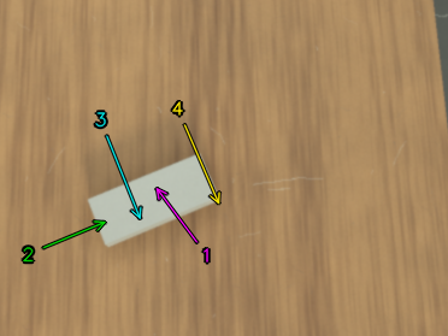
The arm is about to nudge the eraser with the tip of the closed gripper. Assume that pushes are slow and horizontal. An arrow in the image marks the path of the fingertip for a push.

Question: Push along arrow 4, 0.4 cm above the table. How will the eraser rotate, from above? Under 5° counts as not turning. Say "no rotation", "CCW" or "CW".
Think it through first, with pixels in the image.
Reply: The push goes from [184, 124] to [218, 202].
In the image, it goes mostly down.
The center of mass is at [153, 200].
The push's line passes right of the center of mass.
Pushing down, right of the center of mass, turns it clockwise.
Answer: CW
